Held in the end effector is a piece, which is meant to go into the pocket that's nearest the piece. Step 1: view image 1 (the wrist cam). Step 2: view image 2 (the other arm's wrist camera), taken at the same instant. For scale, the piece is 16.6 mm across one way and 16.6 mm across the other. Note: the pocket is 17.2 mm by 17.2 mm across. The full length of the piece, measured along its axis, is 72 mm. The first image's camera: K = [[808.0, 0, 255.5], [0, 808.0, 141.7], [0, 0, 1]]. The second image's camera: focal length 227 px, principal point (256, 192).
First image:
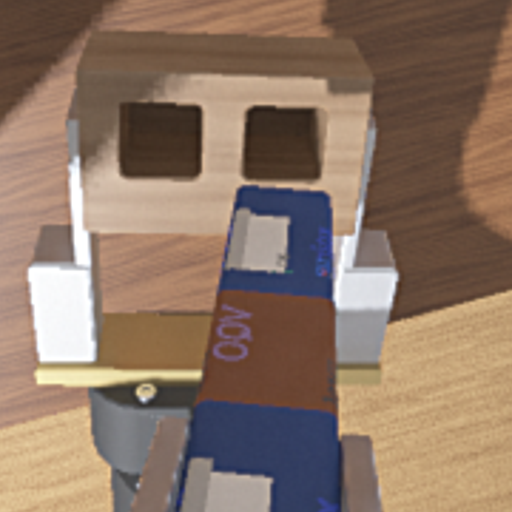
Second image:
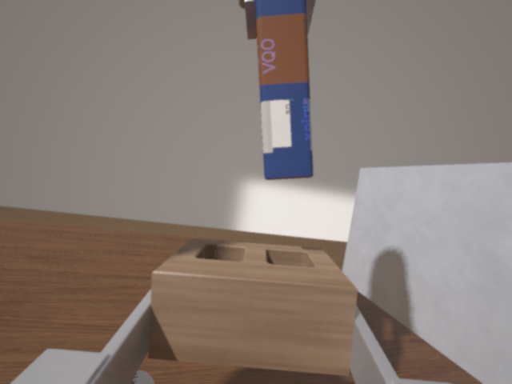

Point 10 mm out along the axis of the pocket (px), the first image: (289, 166)
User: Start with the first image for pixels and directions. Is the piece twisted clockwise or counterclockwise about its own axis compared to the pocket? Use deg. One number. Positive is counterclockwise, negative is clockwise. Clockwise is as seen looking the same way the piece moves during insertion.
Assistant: 0
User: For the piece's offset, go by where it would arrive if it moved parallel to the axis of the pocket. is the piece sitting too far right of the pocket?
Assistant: no
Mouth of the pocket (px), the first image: (285, 145)
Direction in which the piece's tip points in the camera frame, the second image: [0.06, 1.00, 0.06]
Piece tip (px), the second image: (286, 178)
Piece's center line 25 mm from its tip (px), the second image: (283, 110)
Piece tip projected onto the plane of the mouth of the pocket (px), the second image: (280, 257)
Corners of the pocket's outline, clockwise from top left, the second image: (266, 248), (306, 251), (316, 267), (267, 263)
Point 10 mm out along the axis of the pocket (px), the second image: (290, 231)
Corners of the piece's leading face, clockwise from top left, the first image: (240, 185), (328, 192), (320, 267), (236, 259)
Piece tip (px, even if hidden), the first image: (281, 227)
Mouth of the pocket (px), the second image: (288, 256)
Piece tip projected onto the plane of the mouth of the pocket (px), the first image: (268, 153)
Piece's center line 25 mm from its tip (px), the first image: (274, 314)
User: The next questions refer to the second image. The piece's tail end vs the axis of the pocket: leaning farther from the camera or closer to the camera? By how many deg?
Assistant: 1° closer
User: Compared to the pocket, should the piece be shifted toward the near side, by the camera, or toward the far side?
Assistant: Toward the far side, 2.3 mm.
